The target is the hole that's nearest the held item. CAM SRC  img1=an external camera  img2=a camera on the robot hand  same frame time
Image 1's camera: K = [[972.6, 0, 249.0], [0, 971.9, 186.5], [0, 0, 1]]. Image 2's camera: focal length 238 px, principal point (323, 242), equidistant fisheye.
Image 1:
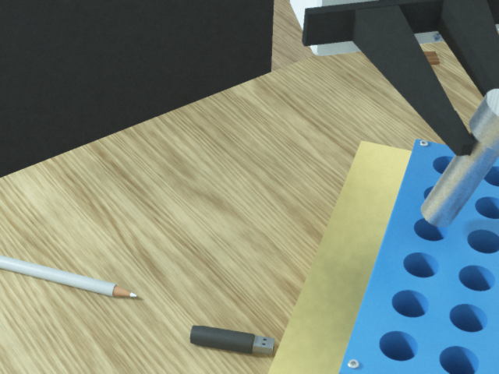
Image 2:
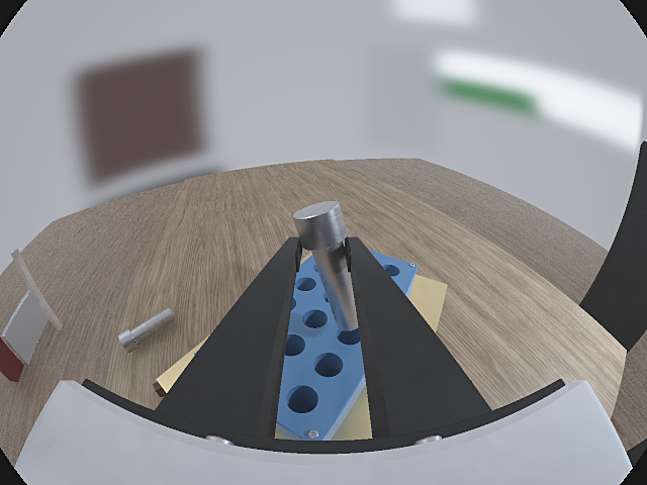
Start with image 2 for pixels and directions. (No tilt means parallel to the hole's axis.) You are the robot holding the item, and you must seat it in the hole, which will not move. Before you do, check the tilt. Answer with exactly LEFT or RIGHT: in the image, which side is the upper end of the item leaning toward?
LEFT

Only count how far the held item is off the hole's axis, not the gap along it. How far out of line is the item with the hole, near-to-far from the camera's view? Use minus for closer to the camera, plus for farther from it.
+1.6 mm

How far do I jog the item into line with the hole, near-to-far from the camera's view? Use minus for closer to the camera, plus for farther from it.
-1.6 mm

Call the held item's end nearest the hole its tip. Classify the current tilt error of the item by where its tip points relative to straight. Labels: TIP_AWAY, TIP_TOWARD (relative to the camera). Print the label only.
TIP_TOWARD

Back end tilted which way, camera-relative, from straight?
Away from the camera.

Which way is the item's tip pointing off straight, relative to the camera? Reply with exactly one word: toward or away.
toward
